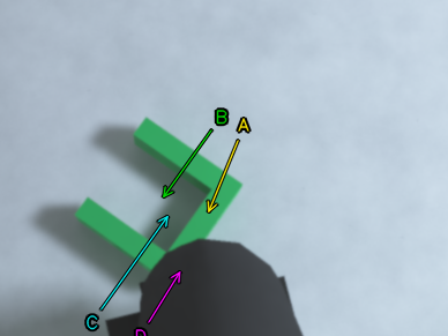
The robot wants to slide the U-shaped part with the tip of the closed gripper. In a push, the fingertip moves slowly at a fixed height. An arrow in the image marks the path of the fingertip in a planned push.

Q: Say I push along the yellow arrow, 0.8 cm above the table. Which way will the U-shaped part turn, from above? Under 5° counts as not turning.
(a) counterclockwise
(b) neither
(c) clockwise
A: c
